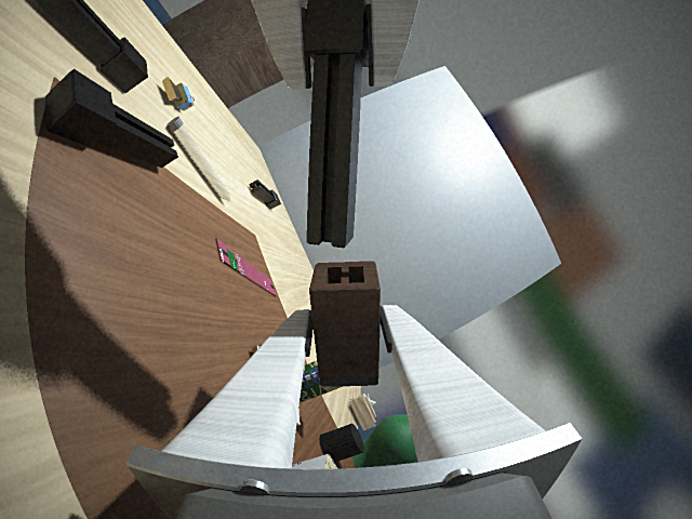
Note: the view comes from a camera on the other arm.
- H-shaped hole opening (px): (344, 274)
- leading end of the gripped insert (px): (330, 241)
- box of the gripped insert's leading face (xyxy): [309, 236, 350, 247]
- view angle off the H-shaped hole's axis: 64 degrees
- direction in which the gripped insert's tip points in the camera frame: [-0.05, 0.97, 0.24]
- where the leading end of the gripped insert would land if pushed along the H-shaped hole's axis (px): (333, 282)
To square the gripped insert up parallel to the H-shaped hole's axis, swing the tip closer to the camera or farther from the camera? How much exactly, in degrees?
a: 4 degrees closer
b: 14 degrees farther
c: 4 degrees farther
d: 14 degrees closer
c
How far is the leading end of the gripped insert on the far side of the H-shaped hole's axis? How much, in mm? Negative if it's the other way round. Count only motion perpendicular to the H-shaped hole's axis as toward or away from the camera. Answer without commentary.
-6.0
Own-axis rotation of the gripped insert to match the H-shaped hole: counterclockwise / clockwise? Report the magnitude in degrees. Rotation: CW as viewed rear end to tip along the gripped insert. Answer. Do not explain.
counterclockwise, 12 degrees
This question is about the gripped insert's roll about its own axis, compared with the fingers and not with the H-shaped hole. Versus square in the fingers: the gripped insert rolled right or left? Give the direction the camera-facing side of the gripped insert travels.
left
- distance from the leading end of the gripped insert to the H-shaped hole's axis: 7.5 mm
